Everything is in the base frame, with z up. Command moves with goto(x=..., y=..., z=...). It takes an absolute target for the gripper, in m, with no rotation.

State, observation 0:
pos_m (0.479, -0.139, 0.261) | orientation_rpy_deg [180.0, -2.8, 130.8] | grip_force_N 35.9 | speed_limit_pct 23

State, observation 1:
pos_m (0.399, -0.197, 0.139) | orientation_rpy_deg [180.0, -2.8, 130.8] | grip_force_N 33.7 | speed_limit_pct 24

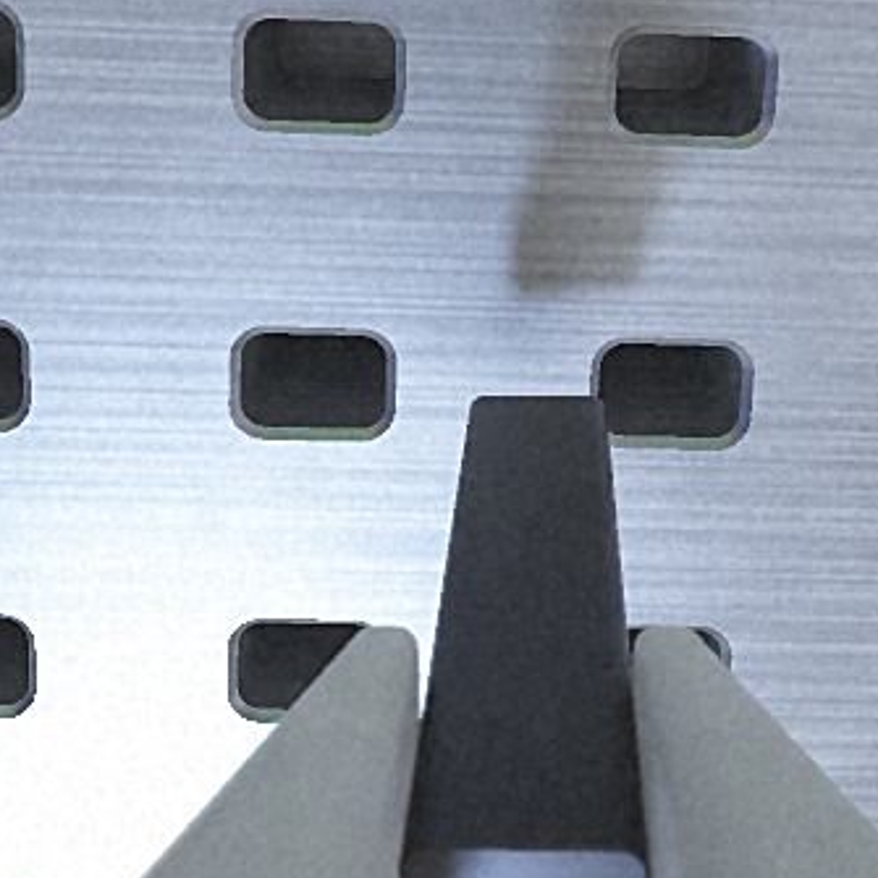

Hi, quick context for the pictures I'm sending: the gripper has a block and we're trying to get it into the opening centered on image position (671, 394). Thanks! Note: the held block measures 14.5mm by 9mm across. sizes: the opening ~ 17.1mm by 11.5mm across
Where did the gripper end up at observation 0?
(0.479, -0.139, 0.261)
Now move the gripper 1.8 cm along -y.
goto(x=0.399, y=-0.215, z=0.139)
